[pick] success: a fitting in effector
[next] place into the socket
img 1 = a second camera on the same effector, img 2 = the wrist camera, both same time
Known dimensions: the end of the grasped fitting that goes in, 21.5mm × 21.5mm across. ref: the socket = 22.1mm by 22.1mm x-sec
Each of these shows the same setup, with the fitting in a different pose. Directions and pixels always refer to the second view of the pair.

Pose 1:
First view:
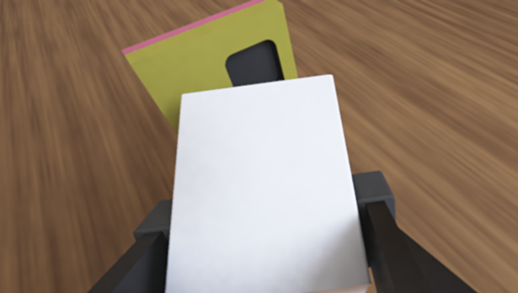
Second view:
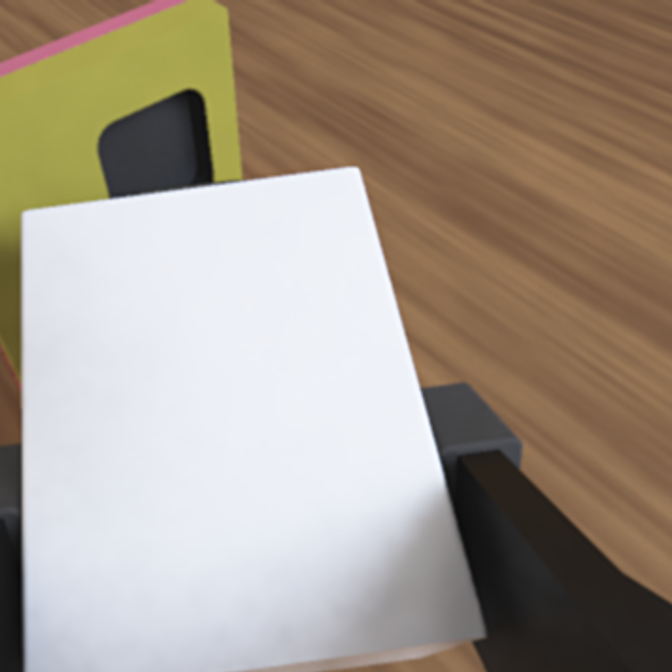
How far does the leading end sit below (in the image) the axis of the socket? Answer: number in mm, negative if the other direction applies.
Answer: +4.6
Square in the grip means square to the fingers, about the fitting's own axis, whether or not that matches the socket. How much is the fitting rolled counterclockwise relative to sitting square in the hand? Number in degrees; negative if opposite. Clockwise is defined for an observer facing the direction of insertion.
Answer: 0
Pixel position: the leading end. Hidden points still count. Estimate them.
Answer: [195, 229]

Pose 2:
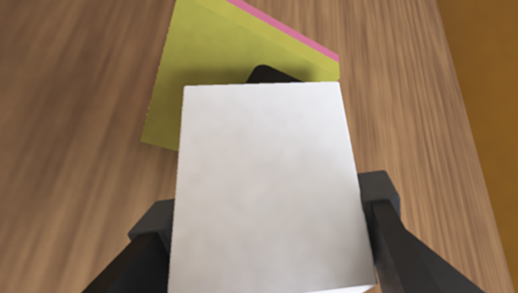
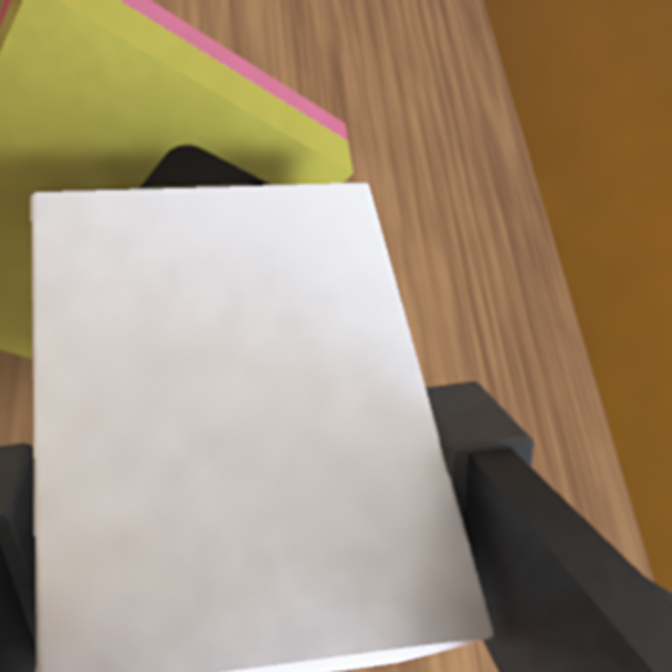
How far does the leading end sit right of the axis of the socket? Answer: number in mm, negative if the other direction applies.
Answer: -1.0
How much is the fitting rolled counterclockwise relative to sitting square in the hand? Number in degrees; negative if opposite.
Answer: -9
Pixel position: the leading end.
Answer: [194, 229]

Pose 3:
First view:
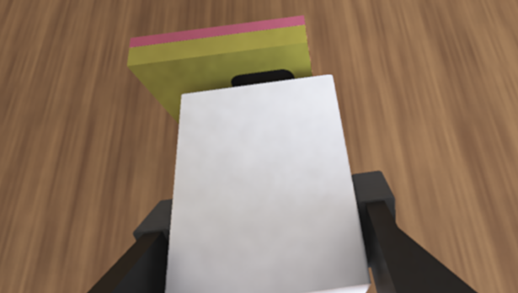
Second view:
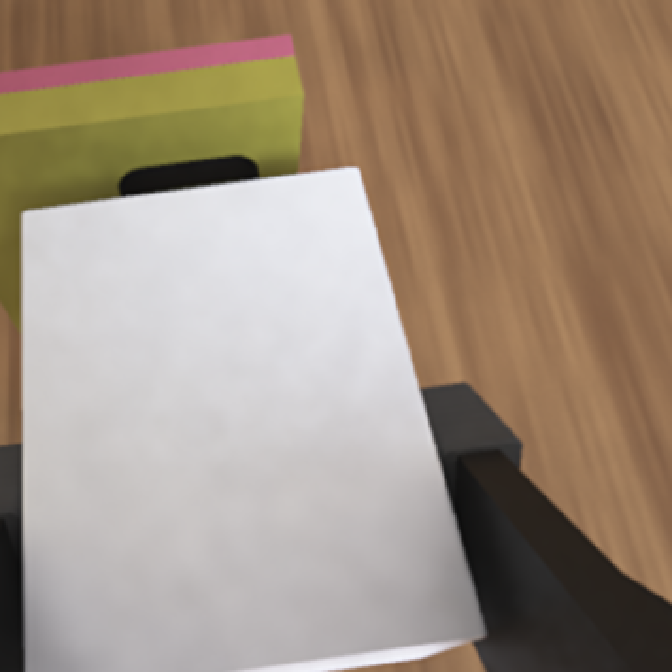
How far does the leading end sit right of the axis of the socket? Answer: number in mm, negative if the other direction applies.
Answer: 0.0
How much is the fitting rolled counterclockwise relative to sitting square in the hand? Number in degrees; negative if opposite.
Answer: 0
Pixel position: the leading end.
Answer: [195, 229]
